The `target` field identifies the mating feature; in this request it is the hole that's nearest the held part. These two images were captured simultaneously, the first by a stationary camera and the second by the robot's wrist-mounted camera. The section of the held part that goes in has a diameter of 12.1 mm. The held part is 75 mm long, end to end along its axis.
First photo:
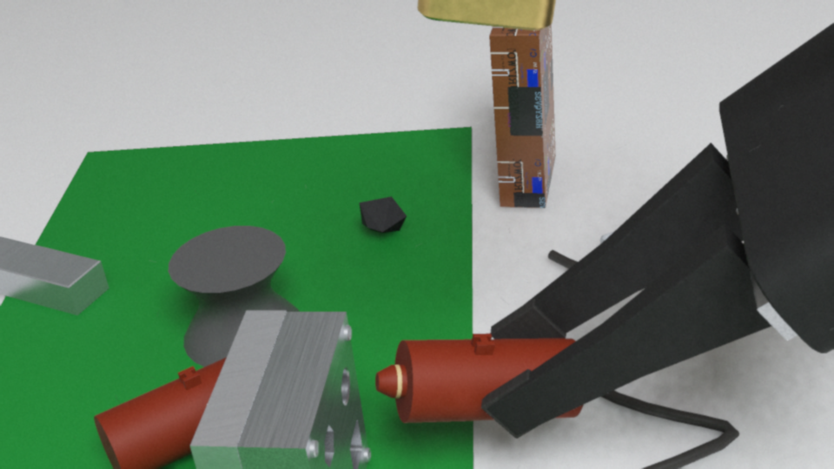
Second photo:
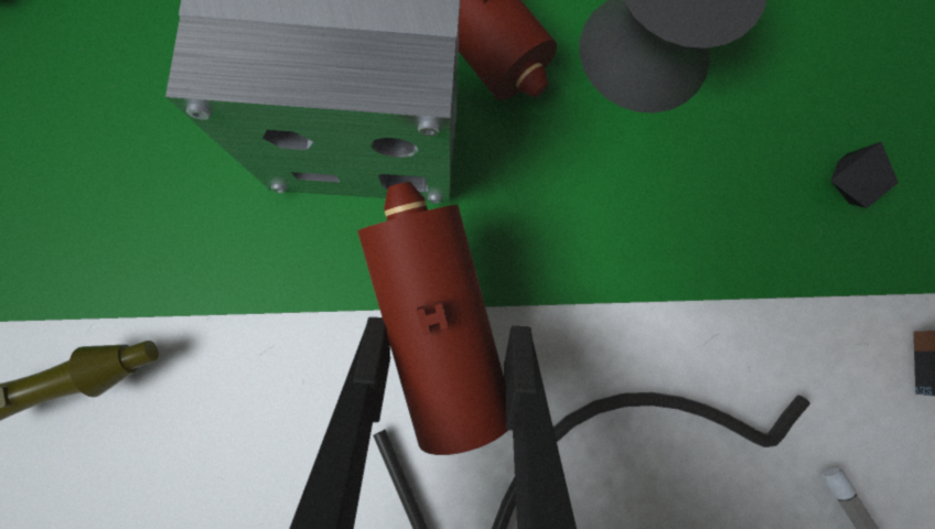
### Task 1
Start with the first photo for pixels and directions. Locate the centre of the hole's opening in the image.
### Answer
(345, 386)
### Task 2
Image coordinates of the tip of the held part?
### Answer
(377, 381)
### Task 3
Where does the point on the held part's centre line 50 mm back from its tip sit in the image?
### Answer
(508, 379)
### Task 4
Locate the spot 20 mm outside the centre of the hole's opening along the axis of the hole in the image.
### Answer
(400, 386)
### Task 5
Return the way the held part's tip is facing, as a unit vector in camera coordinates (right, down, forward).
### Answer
[-0.97, -0.01, -0.25]
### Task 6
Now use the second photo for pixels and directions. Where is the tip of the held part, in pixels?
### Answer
(399, 184)
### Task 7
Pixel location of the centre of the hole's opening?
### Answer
(394, 147)
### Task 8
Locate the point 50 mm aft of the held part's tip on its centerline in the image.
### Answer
(444, 349)
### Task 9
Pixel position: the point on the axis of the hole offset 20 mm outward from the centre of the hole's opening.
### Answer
(388, 213)
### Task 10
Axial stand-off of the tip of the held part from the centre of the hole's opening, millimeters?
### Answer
11.2 mm
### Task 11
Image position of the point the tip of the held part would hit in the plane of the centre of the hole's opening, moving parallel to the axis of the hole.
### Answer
(402, 148)
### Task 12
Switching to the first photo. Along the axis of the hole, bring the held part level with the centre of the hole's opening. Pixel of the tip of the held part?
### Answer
(346, 381)
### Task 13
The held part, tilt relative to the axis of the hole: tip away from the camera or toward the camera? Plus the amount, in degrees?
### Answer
Toward, 23°
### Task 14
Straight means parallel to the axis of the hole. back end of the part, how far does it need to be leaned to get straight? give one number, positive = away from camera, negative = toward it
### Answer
-23°
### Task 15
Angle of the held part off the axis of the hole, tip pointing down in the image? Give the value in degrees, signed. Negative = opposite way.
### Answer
2
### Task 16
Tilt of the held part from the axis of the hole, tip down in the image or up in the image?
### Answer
Down
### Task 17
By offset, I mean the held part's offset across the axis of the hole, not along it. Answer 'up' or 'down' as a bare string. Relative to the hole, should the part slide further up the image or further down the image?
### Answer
down
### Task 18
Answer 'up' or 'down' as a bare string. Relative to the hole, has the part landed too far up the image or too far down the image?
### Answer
up
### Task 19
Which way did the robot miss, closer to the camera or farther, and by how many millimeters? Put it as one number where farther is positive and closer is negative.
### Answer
+1.7 mm
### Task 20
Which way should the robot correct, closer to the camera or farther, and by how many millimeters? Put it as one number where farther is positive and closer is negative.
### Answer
-1.7 mm
